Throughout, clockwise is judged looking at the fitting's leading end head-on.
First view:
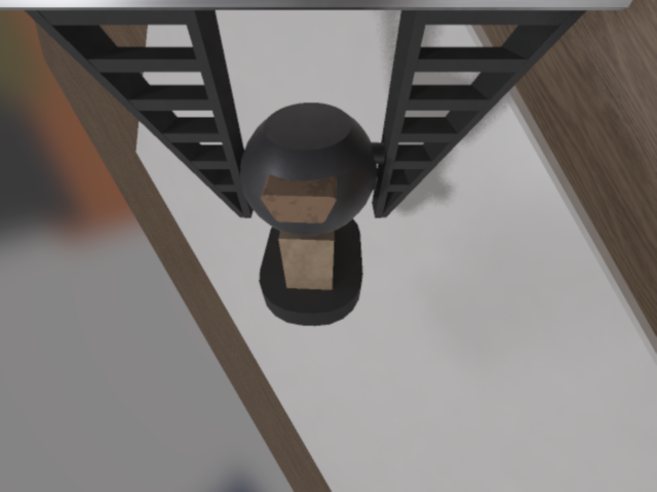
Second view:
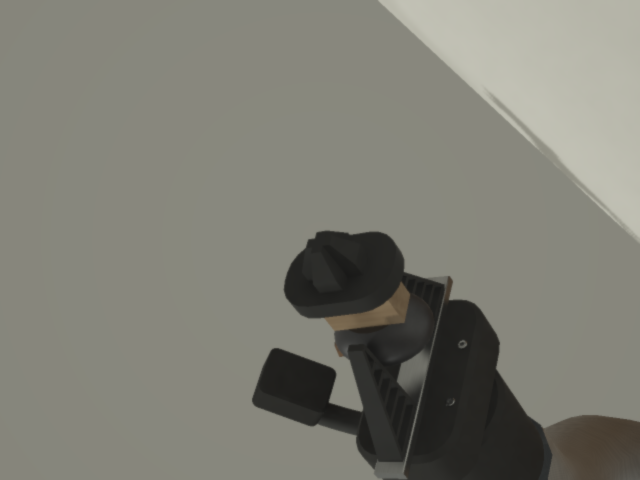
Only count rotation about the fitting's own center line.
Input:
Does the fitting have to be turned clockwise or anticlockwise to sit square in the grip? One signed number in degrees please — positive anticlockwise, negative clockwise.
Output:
-2.9
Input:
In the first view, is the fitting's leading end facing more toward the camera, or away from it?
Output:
away
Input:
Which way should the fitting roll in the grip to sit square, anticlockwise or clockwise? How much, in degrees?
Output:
2.9° clockwise
